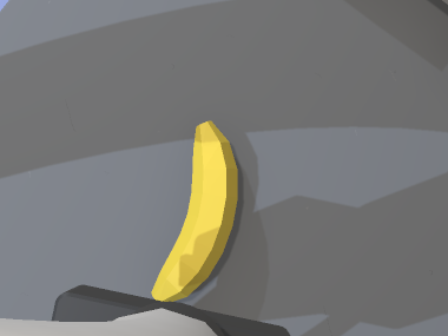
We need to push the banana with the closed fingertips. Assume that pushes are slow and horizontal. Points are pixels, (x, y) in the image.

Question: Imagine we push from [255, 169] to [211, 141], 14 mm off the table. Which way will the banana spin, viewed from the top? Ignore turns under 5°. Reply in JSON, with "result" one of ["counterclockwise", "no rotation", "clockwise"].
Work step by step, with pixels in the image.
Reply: In the image, it goes mostly left.
The center of mass is at [203, 217].
The push's line passes above the center of mass.
Pushing left, above the center of mass, turns it counterclockwise.
Answer: {"result": "counterclockwise"}
